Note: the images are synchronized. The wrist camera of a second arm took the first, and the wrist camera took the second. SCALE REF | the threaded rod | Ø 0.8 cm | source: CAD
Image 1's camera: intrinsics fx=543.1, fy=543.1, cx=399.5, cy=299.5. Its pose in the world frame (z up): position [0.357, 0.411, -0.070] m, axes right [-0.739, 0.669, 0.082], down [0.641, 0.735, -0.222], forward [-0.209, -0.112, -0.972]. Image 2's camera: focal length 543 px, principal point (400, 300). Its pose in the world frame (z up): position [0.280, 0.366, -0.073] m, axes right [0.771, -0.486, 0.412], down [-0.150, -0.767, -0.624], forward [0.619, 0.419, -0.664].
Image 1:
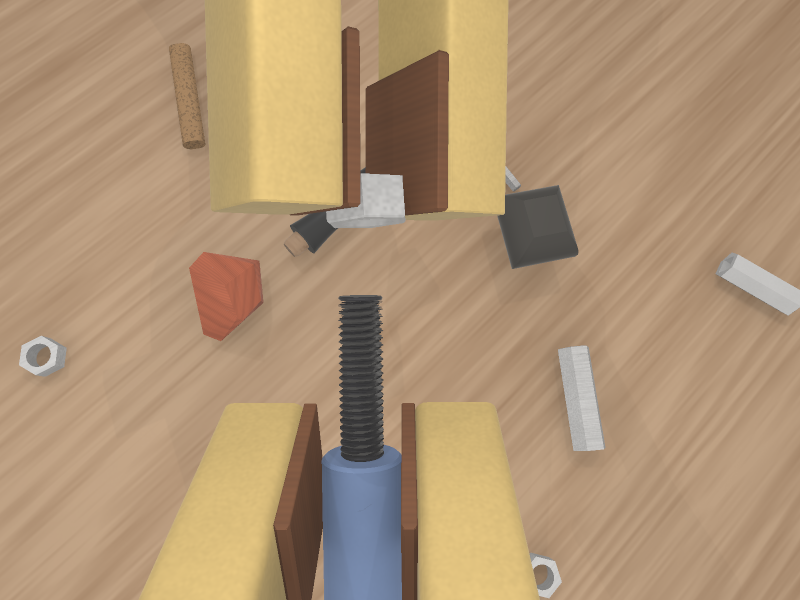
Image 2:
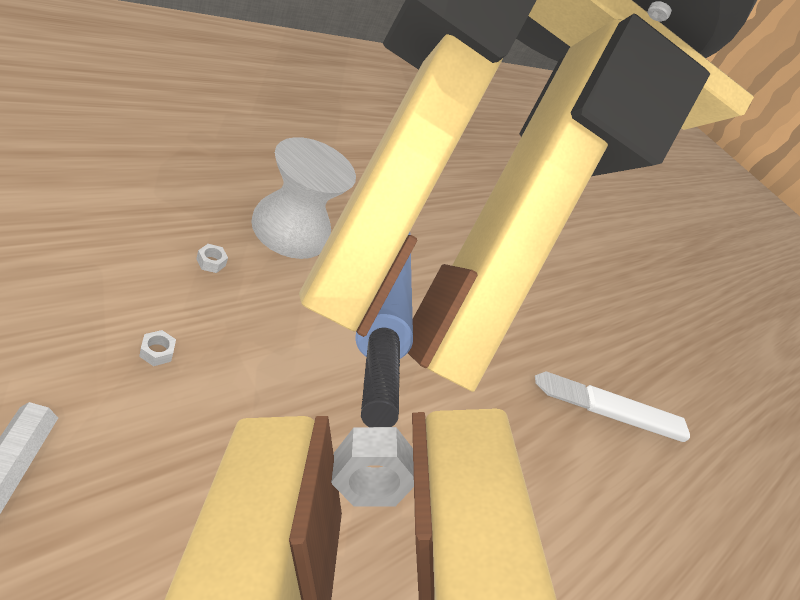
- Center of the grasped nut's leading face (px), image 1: (367, 223)
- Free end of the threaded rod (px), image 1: (360, 296)
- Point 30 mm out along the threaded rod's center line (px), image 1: (358, 121)
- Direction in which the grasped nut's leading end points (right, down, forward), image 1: [0.07, 1.00, 0.01]
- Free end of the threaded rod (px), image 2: (379, 416)
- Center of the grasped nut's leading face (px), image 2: (375, 451)
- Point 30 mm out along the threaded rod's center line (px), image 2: (372, 546)
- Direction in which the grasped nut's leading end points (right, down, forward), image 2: [-0.02, -0.55, 0.84]
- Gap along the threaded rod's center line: 12.5 mm
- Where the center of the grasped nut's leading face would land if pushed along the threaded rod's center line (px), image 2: (378, 406)
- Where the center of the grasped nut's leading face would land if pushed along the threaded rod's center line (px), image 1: (368, 296)
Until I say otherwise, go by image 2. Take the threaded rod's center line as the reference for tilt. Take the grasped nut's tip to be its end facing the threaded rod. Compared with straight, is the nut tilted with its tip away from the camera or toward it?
It's tilted with its tip toward the camera.
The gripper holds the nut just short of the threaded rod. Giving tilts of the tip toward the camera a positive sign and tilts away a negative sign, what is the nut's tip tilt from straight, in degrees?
+4°
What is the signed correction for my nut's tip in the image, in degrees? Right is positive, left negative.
2°
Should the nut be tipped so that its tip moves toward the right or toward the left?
Its tip should move toward the right.
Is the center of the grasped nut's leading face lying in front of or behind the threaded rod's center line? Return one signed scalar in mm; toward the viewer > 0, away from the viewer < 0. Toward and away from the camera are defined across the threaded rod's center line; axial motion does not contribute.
2.6
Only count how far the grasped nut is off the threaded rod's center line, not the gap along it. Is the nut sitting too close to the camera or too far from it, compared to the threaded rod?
Too close
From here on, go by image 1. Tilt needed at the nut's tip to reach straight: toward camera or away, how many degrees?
Away, 3°
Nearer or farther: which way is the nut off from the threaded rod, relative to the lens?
Nearer
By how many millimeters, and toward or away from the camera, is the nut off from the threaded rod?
2.2 mm toward the camera.
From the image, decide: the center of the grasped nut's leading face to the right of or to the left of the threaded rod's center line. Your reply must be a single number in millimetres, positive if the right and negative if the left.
1.4
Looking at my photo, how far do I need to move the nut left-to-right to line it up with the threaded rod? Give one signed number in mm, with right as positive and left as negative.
-1.4 mm
